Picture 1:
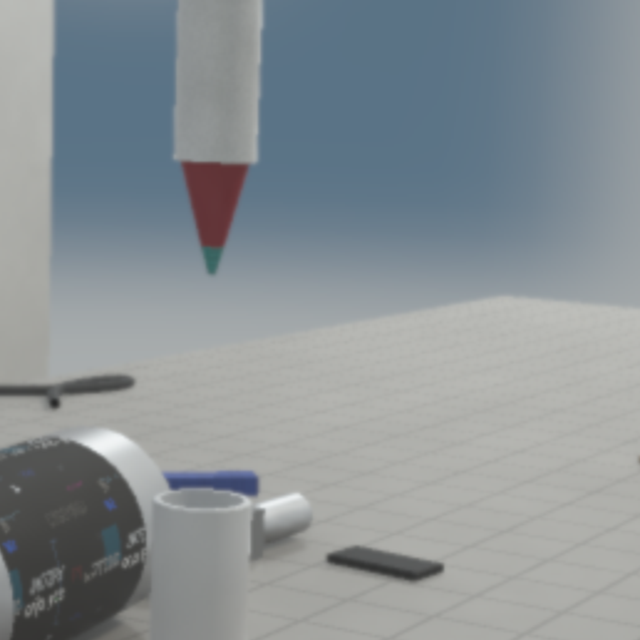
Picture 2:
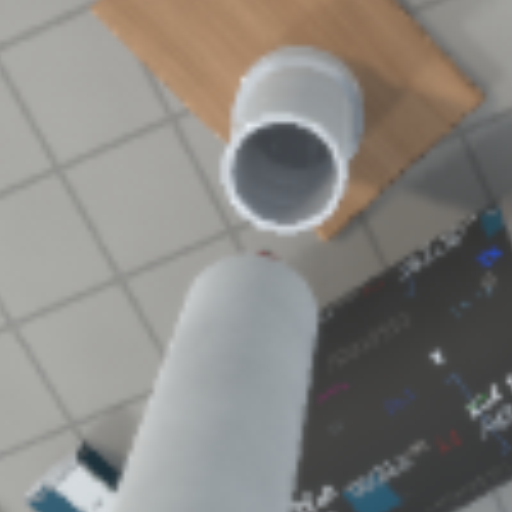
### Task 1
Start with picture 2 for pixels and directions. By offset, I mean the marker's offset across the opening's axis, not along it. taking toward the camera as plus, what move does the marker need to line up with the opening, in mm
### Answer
-3.4 mm
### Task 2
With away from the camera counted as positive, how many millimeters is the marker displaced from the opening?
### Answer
-3.4 mm
